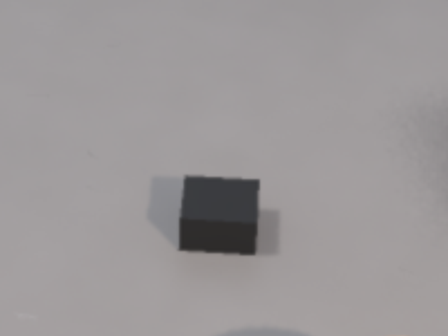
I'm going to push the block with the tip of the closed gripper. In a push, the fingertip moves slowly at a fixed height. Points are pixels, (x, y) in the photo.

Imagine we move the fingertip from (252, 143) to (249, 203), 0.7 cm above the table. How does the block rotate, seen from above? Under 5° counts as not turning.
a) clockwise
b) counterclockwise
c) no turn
a
